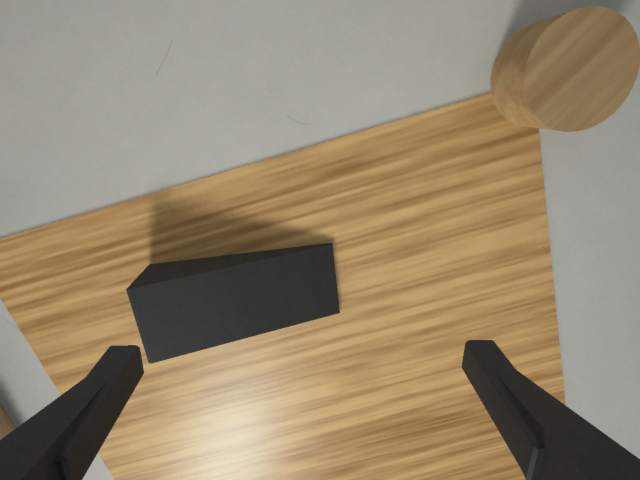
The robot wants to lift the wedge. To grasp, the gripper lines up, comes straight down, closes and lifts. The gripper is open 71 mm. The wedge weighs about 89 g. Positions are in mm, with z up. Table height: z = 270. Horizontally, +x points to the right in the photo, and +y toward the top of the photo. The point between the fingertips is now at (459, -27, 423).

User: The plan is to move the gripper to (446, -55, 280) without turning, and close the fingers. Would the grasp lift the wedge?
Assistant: No
